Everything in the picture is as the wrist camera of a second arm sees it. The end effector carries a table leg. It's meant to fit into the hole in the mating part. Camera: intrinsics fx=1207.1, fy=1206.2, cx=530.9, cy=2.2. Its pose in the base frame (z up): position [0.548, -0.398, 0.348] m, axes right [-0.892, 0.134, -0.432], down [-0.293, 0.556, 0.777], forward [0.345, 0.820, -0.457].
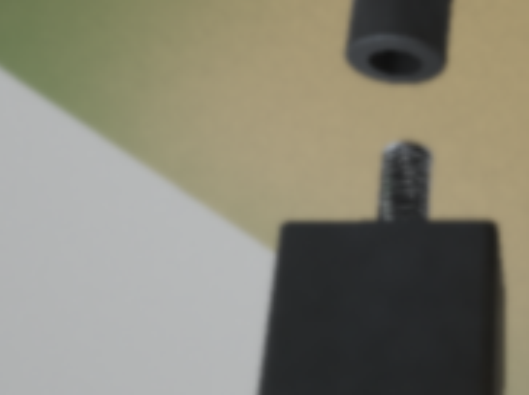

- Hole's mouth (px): (395, 63)
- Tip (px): (407, 152)
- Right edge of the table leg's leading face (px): (432, 154)
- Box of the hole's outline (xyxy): [367, 49, 423, 75]
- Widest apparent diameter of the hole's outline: 56 px
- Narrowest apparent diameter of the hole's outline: 26 px
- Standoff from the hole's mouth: 11 mm
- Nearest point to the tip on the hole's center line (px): (385, 149)
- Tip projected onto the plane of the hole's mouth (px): (417, 66)
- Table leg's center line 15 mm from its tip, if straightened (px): (393, 280)
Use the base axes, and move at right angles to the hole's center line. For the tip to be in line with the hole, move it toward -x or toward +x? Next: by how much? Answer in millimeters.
2 mm +x
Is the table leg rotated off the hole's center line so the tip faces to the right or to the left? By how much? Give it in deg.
2 degrees left
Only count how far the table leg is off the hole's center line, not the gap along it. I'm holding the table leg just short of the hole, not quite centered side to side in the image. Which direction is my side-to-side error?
Rightward.
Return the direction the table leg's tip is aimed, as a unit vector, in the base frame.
[0.44, 0.04, -0.90]
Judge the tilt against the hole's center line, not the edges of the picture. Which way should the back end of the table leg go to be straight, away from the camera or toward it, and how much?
Away from the camera, 6 degrees.
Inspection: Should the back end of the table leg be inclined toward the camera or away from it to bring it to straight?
The back end should be inclined 6° away from the camera.
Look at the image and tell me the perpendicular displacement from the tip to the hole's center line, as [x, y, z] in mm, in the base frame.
[2.2, -1.1, 1.0]
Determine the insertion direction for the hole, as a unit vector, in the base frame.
[0.39, -0.05, -0.92]
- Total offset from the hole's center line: 3 mm
